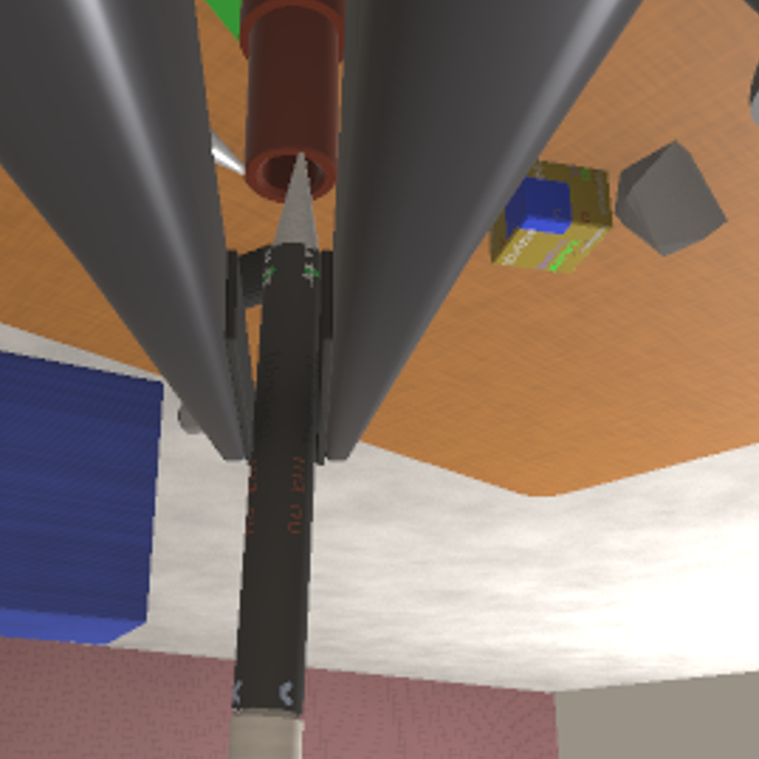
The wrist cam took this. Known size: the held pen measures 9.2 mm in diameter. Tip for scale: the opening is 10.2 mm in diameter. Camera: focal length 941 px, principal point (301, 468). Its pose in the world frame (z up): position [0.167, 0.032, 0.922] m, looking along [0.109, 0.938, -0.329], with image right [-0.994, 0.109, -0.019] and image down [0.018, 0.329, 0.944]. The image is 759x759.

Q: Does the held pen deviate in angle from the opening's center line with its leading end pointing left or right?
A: right
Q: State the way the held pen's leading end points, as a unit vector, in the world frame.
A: [-0.03, 0.04, -1.00]
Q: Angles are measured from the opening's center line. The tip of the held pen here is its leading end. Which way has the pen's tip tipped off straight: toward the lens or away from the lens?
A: Away from the lens, by 2°.
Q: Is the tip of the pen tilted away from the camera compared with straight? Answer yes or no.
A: yes
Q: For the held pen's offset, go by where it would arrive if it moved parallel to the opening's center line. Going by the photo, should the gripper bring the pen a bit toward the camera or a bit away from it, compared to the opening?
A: A bit away from the camera, 10.9 mm.
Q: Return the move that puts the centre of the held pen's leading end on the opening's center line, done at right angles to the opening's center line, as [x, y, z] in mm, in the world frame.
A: [3.1, 10.5, 0.0]
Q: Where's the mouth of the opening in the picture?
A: (290, 177)
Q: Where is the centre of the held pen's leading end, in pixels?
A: (301, 153)
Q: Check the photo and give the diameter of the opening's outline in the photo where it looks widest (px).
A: 58 px
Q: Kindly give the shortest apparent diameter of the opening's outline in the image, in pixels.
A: 36 px
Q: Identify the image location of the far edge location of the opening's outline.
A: (290, 195)
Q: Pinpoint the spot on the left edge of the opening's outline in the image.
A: (261, 176)
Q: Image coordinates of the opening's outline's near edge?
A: (290, 158)
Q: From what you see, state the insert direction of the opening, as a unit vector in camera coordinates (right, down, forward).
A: [0.02, -0.94, 0.33]
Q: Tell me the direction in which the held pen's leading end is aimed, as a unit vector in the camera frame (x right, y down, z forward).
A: [0.05, -0.93, 0.36]
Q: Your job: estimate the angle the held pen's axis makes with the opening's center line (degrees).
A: 3°
